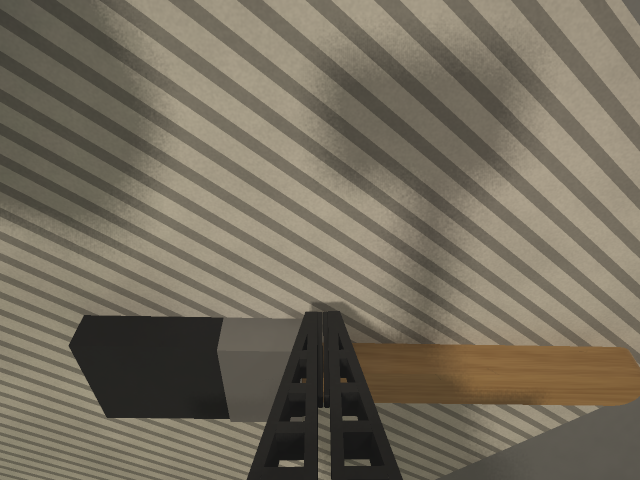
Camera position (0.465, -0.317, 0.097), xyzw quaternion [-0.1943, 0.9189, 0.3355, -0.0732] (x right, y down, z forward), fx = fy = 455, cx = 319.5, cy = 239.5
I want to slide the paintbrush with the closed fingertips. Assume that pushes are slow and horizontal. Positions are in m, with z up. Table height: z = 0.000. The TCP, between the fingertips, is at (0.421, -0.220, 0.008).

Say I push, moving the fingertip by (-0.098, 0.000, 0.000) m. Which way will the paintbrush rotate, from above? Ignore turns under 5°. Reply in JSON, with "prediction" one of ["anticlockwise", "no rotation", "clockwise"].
{"prediction": "clockwise"}
